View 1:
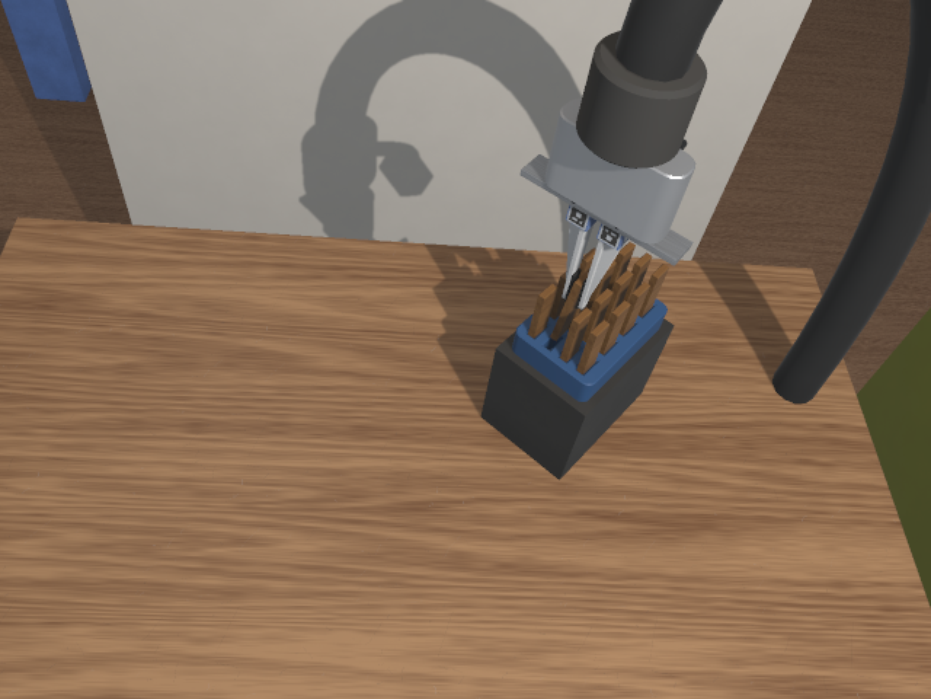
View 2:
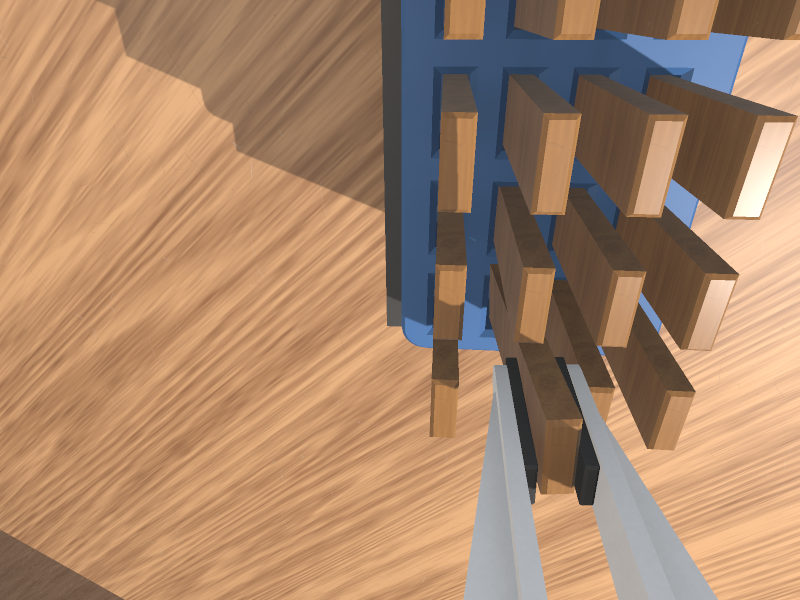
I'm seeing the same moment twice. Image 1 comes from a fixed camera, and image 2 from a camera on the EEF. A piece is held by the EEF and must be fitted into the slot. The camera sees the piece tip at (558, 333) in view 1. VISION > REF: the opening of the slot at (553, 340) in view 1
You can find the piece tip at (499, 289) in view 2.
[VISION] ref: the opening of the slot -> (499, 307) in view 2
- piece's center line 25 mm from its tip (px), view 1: (567, 314)
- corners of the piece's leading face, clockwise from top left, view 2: (492, 265), (507, 264), (506, 312), (491, 313)
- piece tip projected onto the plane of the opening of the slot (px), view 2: (499, 287)

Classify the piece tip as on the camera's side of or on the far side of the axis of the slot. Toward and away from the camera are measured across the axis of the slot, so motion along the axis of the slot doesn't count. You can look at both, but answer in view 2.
camera's side

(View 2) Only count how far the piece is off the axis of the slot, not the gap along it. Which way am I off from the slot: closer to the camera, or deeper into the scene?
Closer to the camera.

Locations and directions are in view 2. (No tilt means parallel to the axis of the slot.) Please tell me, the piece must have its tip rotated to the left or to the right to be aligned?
To the right.

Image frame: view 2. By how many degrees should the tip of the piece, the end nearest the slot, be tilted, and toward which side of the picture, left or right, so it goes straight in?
4° to the right
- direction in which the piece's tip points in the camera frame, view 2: [0.02, -0.45, 0.89]
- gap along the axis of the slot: 1 mm
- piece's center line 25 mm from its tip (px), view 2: (515, 333)

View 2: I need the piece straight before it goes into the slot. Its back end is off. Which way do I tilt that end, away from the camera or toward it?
Away from the camera.
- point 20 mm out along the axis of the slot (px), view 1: (558, 324)
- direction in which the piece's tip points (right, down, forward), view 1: [-0.19, 0.59, 0.78]

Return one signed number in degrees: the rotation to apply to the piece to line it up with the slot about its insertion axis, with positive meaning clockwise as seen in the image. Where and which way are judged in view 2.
4

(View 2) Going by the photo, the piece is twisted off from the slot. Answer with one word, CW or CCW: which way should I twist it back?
CW
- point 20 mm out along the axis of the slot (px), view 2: (506, 346)
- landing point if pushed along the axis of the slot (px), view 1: (558, 335)

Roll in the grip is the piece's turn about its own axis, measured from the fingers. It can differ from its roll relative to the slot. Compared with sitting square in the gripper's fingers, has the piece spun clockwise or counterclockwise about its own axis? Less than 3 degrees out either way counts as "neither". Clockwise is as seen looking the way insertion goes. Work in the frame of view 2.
neither

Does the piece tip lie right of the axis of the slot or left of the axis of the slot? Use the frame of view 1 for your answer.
right

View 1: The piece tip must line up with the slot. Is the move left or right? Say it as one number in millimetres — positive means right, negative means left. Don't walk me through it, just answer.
-2
